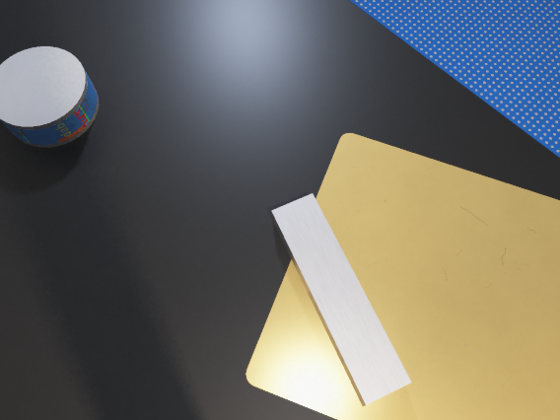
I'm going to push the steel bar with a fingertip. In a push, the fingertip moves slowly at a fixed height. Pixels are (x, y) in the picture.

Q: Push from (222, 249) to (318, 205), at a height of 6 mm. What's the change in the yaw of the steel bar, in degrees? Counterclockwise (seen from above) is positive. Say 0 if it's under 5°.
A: -28
